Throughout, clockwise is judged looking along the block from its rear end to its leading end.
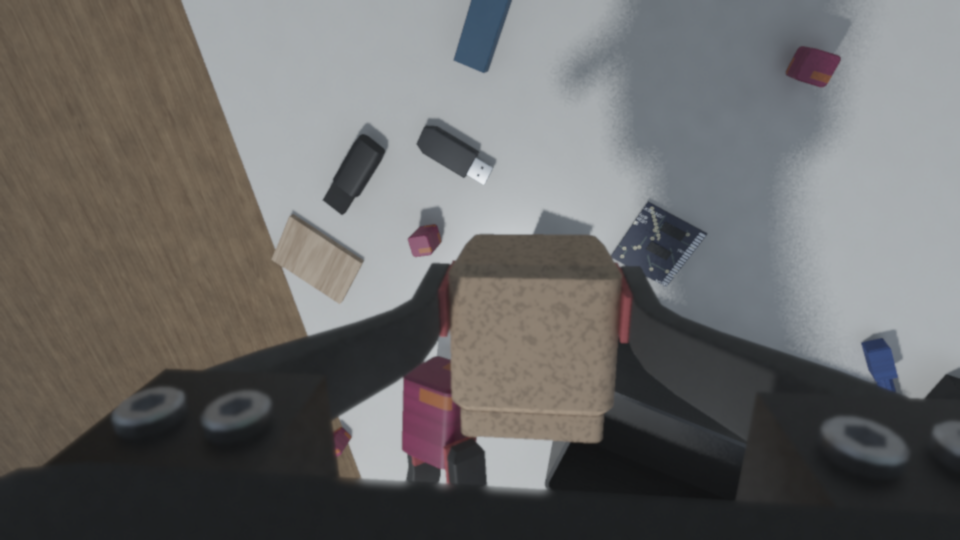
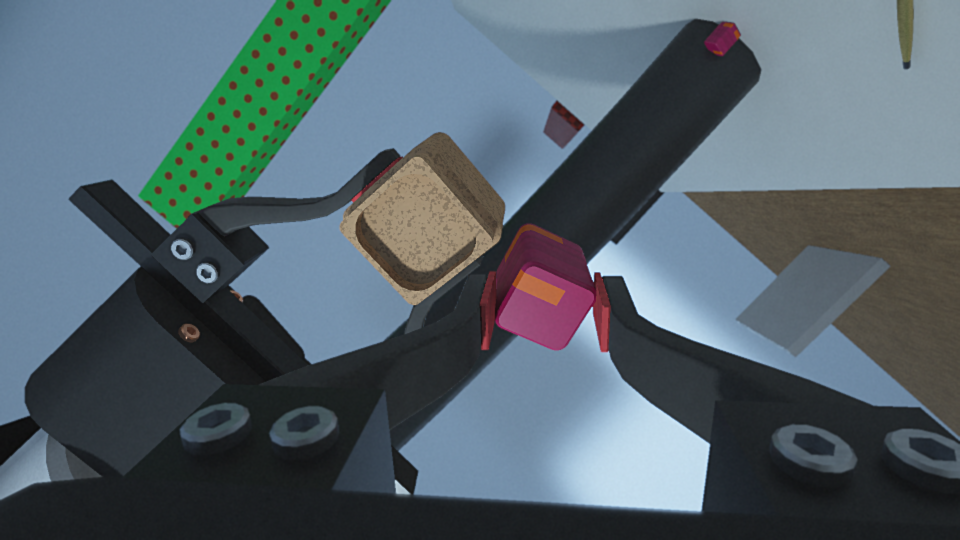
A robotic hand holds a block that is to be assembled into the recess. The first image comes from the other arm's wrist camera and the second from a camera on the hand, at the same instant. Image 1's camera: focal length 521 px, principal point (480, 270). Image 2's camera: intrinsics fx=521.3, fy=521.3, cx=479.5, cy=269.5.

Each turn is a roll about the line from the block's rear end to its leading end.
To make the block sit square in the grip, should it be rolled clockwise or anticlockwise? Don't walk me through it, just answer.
Anticlockwise
